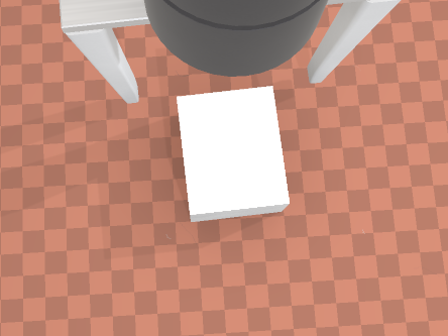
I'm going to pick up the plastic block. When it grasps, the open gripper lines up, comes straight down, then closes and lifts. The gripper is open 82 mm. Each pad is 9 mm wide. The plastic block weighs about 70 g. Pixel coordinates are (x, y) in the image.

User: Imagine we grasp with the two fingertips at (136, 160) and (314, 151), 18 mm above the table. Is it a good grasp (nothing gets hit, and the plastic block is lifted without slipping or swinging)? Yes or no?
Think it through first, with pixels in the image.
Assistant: Way in: clear.
The fingers overlap it by 16 mm from their tips.
Width at the pads: 43 mm
Once gripped, the pads press on it head-on.
Weight: about 70 g
Center of mass: (230, 155), 0 mm horizontally from the middle of where it's gripped
The pads can hold that.
Answer: Yes
